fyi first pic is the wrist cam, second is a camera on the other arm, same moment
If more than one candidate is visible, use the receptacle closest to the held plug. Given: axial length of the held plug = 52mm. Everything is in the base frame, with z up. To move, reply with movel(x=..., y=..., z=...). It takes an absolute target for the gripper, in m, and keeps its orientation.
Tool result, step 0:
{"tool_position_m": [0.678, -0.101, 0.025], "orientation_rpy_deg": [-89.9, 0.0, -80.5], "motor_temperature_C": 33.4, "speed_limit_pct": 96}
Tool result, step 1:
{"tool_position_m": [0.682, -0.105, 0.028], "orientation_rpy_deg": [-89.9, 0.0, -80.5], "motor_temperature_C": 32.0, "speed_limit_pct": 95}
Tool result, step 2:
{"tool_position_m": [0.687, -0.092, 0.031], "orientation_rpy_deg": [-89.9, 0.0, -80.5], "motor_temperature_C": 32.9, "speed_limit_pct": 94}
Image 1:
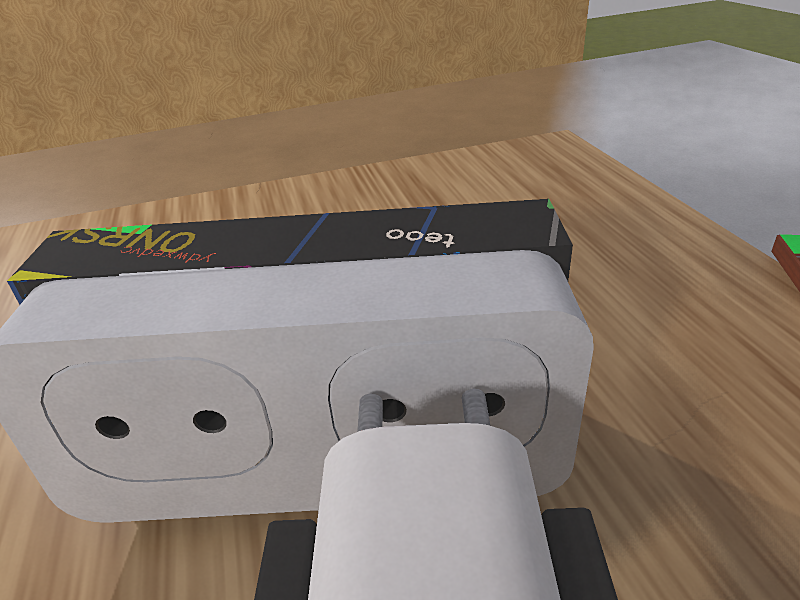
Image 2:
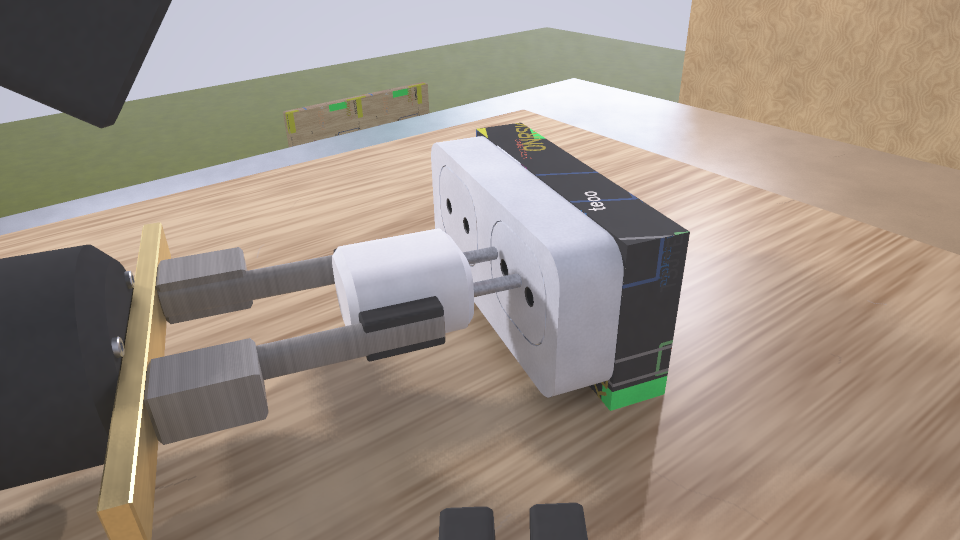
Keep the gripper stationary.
movel(x=0.687, y=-0.092, z=0.031)
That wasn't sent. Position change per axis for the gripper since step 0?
[0.009, 0.009, 0.006]
